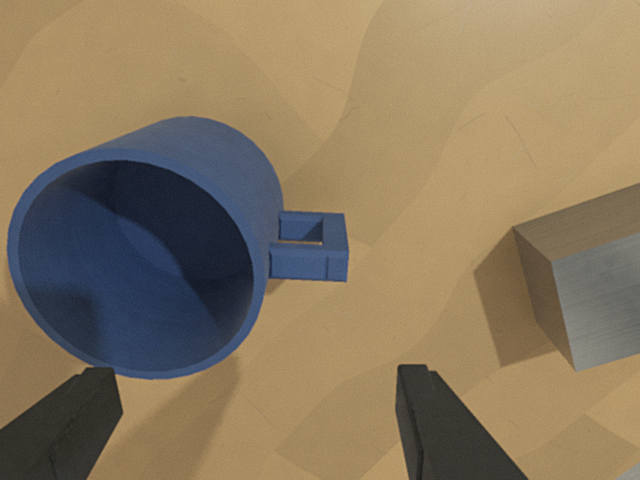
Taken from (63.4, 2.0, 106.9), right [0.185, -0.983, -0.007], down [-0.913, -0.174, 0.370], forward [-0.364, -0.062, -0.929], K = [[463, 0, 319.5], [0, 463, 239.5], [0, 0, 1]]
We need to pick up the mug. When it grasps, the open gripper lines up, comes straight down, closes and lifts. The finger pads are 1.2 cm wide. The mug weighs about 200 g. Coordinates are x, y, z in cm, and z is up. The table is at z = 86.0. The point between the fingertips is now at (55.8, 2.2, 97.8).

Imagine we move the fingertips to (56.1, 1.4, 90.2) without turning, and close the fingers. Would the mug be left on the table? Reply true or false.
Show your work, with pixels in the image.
Open fingertips: (220, 257) and (390, 254)
Their height above the table: 4.2 cm
Way in: clear.
The fingers overlap it by 3.4 cm from their tips.
Width at the pads: 3.4 cm
Once gripped, the pads press on it about 5° from head-on.
Weight: about 200 g
Center of mass: (192, 228), 4.5 cm horizontally from the middle of where it's gripped
The pads can hold that.
Answer: false

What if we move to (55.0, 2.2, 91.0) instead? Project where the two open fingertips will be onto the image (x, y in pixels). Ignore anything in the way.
(191, 288) and (364, 286)

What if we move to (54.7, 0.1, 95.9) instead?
(219, 388) and (448, 386)
